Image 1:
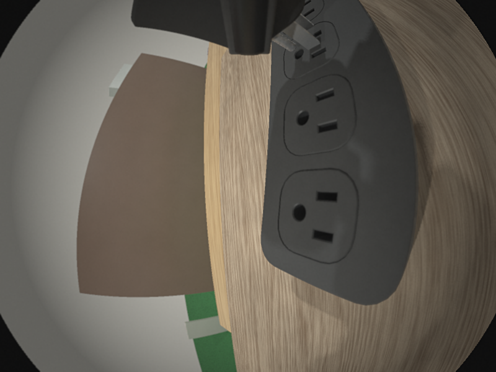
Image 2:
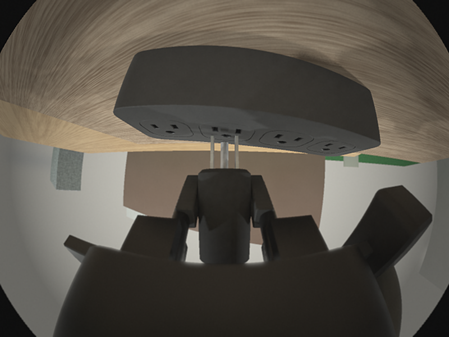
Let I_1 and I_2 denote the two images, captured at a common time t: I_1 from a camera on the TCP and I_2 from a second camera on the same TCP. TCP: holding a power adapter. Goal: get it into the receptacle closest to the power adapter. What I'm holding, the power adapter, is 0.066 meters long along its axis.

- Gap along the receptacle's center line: 4 mm
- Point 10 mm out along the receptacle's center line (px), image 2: (225, 150)
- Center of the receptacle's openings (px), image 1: (307, 48)
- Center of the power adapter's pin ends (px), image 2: (224, 139)
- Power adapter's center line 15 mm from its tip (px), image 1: (277, 24)
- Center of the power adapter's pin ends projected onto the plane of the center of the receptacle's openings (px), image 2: (225, 132)
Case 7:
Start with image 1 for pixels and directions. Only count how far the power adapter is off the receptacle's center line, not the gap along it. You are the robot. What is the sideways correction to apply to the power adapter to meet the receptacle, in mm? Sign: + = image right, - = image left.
-1 mm
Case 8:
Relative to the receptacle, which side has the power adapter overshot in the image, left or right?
Right
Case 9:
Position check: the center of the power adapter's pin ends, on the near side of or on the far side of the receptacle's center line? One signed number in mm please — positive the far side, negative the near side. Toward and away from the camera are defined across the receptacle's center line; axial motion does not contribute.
0
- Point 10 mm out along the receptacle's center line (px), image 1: (292, 36)
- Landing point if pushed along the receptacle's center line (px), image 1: (308, 46)
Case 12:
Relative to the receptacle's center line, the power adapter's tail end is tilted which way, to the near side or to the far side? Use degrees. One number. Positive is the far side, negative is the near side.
-5
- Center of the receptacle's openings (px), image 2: (226, 133)
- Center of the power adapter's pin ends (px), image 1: (302, 42)
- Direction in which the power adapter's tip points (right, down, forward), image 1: [0.82, 0.00, 0.57]
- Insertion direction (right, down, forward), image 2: [0.09, -0.99, 0.07]
